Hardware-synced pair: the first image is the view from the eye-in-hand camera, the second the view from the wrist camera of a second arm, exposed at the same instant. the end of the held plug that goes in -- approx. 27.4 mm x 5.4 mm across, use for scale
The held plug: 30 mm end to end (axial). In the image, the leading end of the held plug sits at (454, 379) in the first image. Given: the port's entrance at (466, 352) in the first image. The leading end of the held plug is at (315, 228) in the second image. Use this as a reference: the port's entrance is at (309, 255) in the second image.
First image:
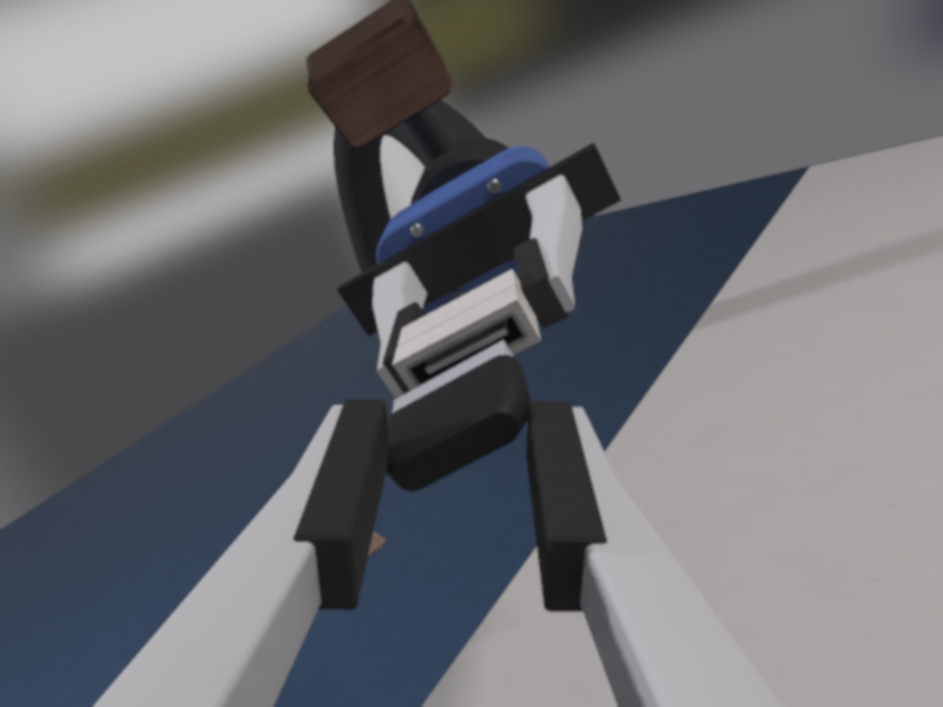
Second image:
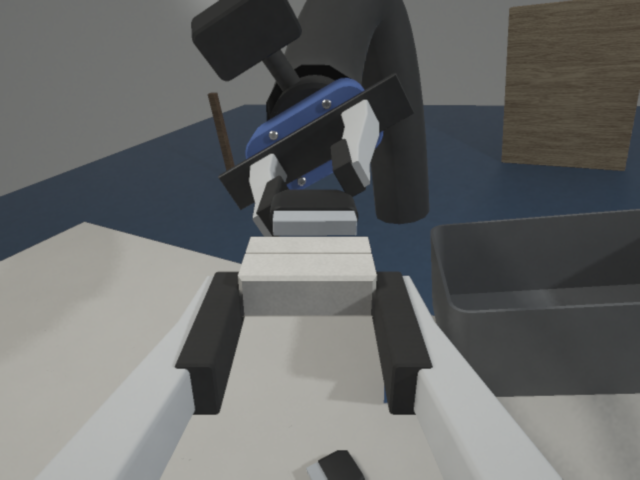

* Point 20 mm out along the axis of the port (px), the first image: (464, 391)
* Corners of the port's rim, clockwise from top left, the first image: (409, 368), (512, 315), (524, 336), (422, 388)
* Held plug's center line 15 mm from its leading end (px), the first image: (454, 412)
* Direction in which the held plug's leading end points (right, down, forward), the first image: [-0.03, -0.40, 0.92]
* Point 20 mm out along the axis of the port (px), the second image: (310, 229)
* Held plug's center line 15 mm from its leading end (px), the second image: (313, 211)
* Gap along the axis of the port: 16 mm
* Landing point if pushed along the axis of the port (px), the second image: (314, 249)
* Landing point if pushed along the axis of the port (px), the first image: (456, 349)
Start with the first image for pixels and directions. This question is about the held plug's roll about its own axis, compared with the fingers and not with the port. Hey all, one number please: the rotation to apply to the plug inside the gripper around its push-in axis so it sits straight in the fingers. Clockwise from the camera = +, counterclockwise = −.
31°
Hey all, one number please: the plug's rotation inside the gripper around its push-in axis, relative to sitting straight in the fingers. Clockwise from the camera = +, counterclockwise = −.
-31°
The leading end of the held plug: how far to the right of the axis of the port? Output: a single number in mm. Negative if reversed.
-2
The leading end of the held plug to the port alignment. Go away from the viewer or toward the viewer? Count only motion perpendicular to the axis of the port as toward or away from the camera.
Away
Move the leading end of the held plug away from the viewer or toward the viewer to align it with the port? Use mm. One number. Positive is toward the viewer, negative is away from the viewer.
-1
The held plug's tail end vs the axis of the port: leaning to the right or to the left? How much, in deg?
2 degrees right
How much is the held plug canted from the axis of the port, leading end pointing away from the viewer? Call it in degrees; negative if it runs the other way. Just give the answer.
1
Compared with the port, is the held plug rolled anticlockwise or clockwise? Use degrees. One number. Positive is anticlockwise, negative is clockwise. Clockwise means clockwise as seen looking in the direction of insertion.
1
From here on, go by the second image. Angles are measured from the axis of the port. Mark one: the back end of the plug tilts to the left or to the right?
left
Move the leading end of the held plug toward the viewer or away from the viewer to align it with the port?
Away
